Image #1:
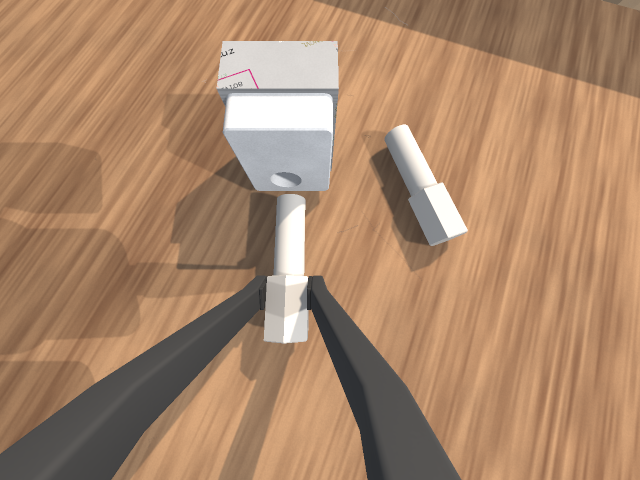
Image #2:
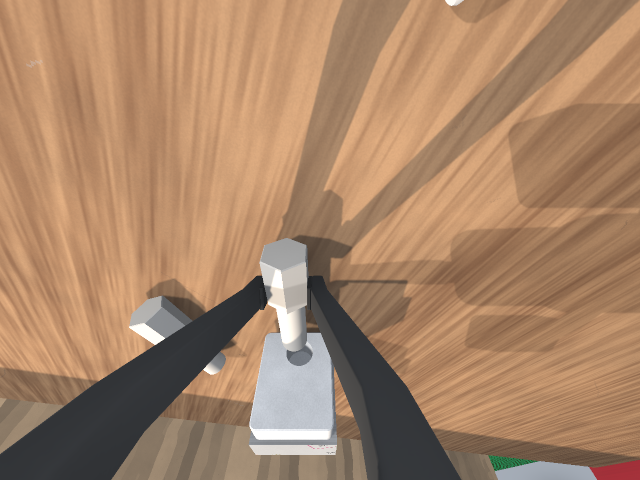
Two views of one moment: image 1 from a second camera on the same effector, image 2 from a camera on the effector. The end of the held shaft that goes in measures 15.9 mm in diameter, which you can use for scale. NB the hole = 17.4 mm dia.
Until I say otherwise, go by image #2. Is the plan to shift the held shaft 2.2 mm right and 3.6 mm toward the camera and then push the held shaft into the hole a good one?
Yes. It's already straight, so go ahead.
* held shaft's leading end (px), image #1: (291, 199)
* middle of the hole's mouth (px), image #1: (286, 180)
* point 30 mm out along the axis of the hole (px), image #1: (284, 231)
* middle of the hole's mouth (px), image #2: (299, 352)
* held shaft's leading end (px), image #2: (294, 339)
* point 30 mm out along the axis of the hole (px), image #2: (296, 326)
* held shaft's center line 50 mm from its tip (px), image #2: (288, 287)
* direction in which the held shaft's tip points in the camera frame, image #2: [0.00, 0.78, 0.62]
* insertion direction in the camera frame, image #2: [0.00, 0.78, 0.62]
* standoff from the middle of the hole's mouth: 10.5 mm
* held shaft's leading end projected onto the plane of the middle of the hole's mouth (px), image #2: (295, 347)
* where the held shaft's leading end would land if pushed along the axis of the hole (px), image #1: (291, 182)
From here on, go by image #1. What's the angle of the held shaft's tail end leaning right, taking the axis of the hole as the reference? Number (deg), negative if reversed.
0
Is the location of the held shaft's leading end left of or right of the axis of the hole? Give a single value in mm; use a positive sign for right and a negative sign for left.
3.2
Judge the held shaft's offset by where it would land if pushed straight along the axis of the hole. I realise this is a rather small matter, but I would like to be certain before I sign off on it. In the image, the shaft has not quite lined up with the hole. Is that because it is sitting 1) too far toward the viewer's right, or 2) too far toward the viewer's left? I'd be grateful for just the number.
1
